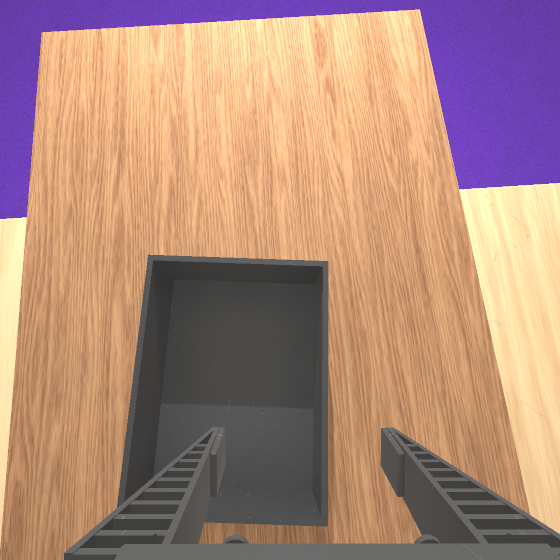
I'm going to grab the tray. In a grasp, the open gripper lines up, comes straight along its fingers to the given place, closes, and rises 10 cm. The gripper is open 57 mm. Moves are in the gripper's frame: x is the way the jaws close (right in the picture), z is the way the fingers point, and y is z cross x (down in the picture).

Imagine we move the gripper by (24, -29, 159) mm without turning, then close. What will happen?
It's held firmly, and lifts cleanly.

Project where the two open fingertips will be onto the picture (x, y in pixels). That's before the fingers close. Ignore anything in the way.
(283, 317) and (355, 317)

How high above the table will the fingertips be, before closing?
18 mm

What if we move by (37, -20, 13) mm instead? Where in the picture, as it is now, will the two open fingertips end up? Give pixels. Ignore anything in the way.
(321, 381) and (463, 382)

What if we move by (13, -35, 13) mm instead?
(262, 344) and (404, 344)

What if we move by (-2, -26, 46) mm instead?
(233, 349) and (350, 350)

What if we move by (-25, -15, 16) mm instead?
(170, 390) and (310, 390)

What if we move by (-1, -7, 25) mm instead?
(230, 404) and (362, 405)

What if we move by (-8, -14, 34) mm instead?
(217, 382) and (342, 382)

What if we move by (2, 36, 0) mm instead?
(231, 542) and (385, 542)
